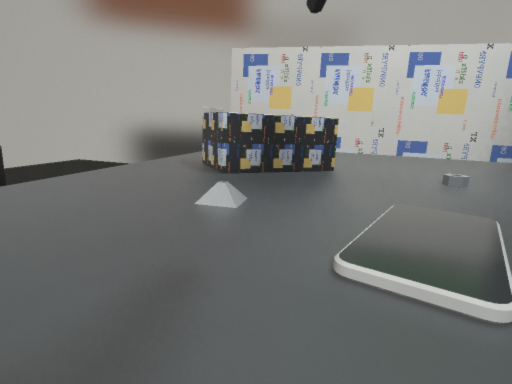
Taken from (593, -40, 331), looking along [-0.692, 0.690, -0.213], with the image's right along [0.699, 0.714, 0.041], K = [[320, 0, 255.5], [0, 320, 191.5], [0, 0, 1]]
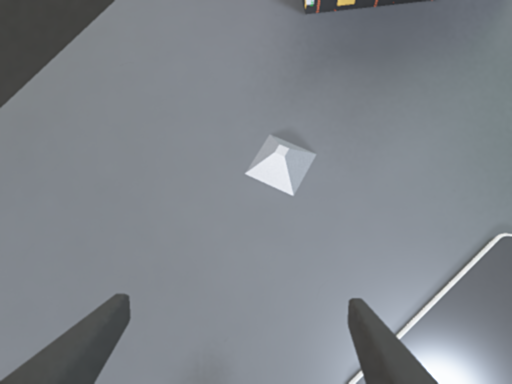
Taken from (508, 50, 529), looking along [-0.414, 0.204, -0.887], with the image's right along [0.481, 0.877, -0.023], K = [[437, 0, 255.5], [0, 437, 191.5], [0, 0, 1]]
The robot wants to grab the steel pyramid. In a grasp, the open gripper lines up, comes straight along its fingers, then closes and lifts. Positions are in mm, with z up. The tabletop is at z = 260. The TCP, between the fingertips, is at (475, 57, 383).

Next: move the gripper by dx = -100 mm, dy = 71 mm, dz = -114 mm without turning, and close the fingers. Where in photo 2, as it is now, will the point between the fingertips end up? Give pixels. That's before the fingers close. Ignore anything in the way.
(271, 167)

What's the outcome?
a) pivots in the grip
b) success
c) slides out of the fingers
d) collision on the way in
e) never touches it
c

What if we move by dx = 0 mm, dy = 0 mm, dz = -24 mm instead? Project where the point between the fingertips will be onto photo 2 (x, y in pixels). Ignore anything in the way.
(241, 323)

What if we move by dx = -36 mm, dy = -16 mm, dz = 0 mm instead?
(151, 241)

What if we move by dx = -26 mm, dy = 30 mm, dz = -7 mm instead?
(278, 215)

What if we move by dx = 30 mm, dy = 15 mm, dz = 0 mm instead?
(326, 371)

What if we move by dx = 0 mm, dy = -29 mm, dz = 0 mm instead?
(156, 354)

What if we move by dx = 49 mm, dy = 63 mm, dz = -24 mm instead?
(458, 356)

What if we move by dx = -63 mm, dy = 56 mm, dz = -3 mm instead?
(287, 114)

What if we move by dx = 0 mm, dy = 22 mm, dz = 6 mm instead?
(296, 272)
